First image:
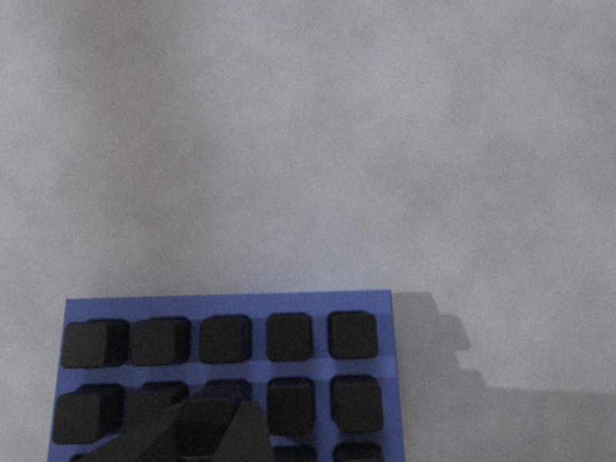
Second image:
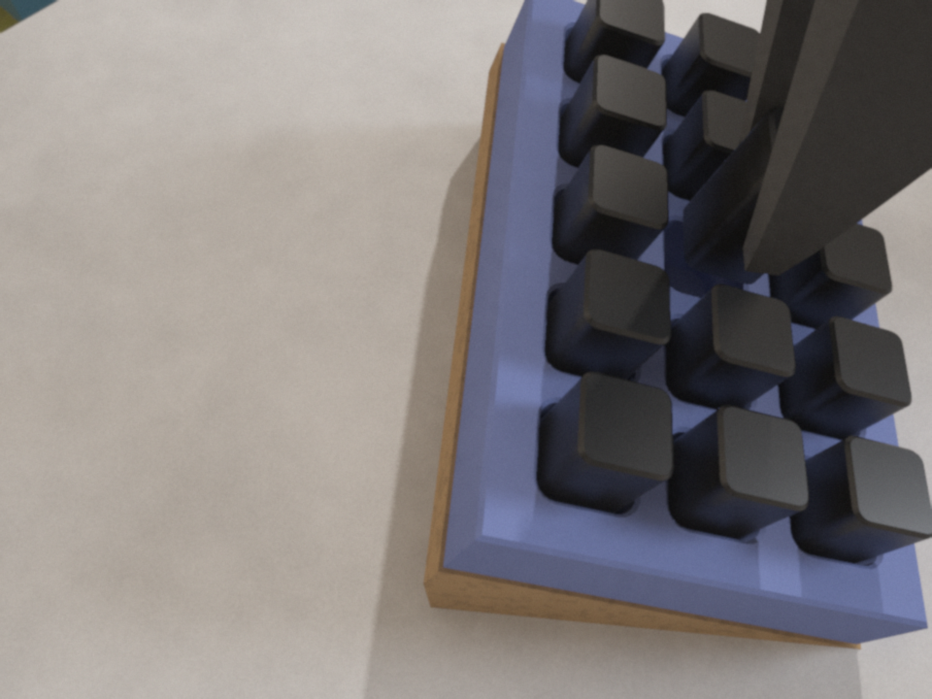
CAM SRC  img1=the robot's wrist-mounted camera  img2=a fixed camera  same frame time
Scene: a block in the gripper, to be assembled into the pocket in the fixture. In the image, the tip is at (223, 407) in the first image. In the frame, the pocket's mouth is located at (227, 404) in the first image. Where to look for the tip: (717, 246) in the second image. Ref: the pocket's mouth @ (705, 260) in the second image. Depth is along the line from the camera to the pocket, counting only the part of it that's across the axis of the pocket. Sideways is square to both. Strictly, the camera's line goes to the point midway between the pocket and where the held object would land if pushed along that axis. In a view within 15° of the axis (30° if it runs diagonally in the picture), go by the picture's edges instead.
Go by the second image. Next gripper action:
It's lined up and straight, so slide it straight in.
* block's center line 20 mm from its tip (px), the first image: (213, 418)
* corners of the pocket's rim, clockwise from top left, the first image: (204, 380), (251, 378), (251, 430), (202, 432)
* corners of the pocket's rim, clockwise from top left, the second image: (664, 214), (742, 236), (747, 308), (666, 286)
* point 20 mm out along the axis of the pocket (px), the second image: (755, 210)
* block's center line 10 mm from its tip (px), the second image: (742, 220)
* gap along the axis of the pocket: 5 mm
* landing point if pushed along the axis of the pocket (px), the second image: (705, 258)
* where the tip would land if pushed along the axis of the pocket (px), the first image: (226, 405)
